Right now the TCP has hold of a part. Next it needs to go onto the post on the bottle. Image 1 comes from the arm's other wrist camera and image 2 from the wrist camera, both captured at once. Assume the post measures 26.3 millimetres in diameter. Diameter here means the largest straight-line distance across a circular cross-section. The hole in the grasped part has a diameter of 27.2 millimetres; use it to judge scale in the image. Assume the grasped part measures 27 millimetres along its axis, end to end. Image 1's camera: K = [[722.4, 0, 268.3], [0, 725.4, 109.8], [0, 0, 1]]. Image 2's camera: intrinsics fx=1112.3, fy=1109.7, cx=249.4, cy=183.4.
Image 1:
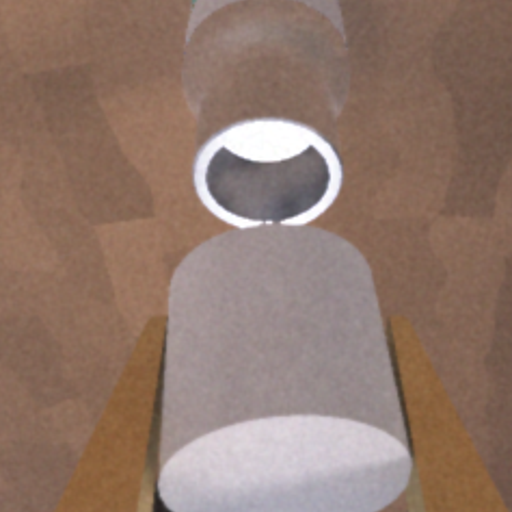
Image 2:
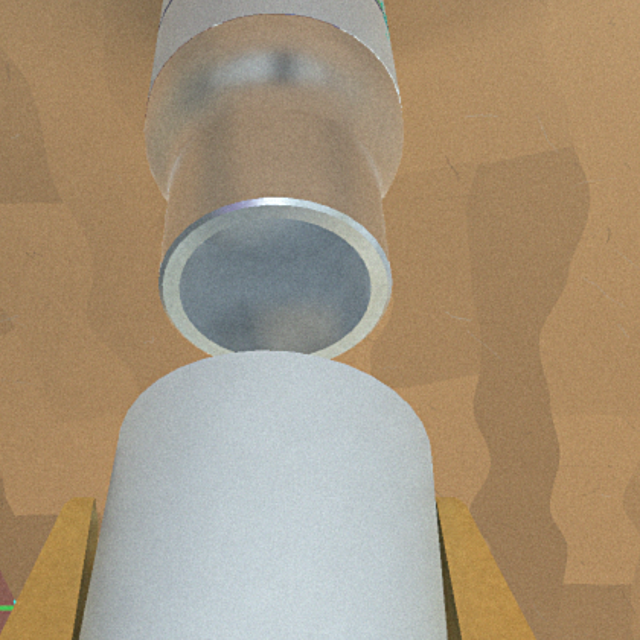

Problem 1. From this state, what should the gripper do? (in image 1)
Swing the part's rear end 3 deg left, pivoting on its leading end. Then push it straight on.
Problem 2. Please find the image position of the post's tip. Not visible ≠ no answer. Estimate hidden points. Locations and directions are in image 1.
(267, 179)
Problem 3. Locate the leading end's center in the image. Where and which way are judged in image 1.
(271, 291)
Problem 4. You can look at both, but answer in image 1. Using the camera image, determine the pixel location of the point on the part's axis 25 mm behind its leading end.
(284, 461)
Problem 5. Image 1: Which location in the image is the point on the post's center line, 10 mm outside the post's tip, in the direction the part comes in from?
(268, 222)
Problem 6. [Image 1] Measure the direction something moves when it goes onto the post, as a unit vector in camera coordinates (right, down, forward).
[-0.01, -0.61, 0.79]
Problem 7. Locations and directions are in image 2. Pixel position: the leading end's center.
(273, 458)
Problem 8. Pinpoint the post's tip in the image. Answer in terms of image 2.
(275, 292)
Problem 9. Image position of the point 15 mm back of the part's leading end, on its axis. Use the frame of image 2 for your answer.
(266, 600)
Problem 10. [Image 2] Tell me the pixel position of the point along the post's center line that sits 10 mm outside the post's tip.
(275, 357)
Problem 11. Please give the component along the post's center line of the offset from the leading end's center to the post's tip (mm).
23 mm
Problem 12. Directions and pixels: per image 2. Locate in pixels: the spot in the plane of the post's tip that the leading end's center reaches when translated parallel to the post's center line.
(272, 289)
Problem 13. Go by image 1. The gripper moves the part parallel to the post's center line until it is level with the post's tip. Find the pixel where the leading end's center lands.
(269, 180)
